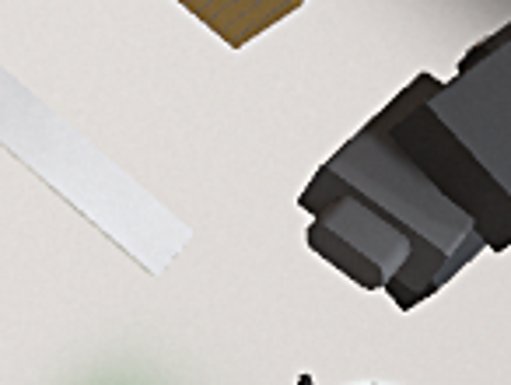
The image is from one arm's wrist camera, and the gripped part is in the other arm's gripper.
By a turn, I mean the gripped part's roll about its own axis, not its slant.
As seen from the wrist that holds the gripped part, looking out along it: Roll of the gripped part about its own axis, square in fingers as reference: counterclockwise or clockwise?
clockwise
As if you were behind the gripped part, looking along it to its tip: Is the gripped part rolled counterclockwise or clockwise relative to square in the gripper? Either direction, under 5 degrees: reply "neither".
clockwise
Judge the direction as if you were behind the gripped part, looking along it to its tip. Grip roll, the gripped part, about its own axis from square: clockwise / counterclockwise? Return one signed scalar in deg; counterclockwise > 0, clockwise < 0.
-12.5
